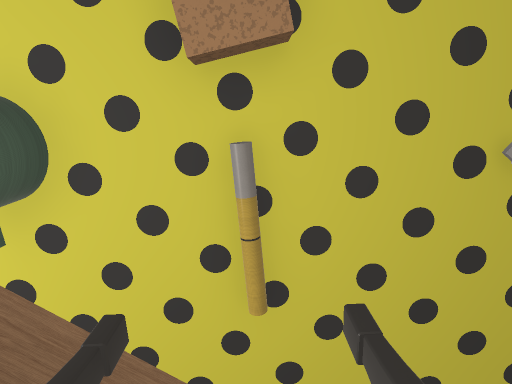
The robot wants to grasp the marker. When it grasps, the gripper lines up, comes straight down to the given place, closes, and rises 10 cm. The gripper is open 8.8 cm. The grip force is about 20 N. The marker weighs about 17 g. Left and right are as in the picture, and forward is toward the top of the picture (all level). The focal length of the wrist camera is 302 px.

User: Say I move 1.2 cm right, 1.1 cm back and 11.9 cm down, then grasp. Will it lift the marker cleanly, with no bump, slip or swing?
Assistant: Yes.
